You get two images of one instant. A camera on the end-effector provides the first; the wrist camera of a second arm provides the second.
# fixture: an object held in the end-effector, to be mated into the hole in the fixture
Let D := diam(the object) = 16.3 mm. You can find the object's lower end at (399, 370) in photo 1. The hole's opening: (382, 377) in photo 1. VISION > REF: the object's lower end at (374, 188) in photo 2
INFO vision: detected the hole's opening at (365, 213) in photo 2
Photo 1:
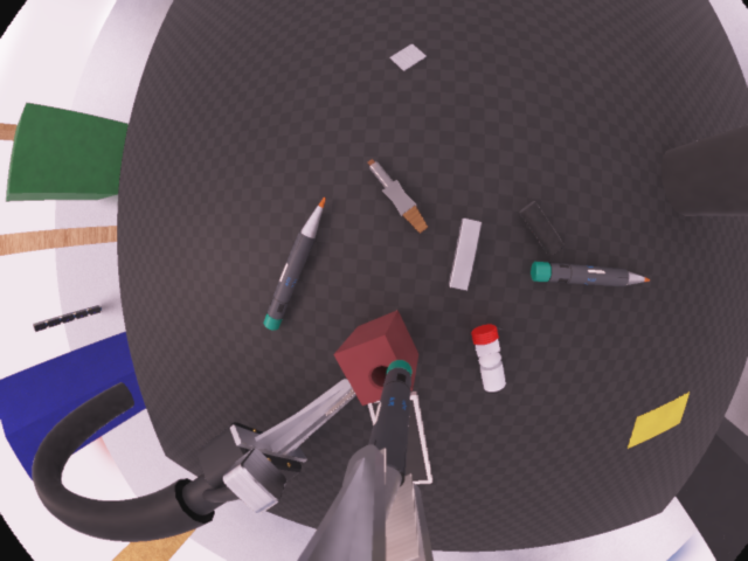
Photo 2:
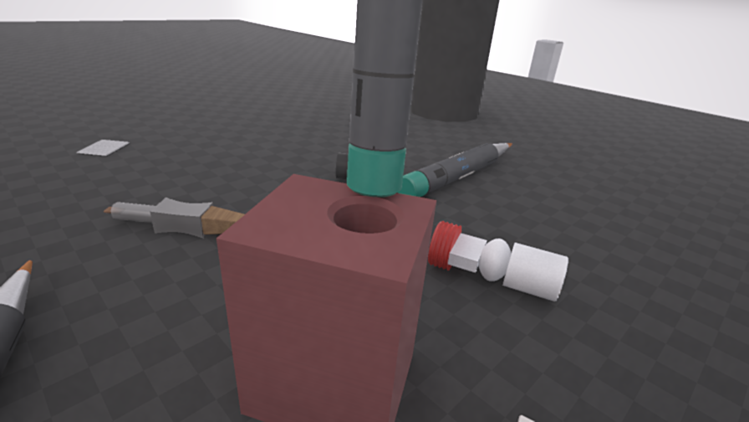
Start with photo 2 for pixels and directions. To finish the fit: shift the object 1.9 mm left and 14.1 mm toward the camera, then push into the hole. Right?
Not yet. Tilt the object's back end 5° toward the camera, pivoting on its leading end. Then make that move, and slide it straight in.
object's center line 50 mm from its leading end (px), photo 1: (393, 409)
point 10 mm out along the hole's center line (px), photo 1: (380, 384)
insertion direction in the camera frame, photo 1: [0.18, -0.14, 0.97]
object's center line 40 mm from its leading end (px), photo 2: (385, 42)
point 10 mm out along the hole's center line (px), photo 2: (367, 179)
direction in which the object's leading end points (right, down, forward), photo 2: [-0.07, 0.91, 0.41]
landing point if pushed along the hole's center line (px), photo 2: (373, 190)
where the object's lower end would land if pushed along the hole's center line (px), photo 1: (399, 369)
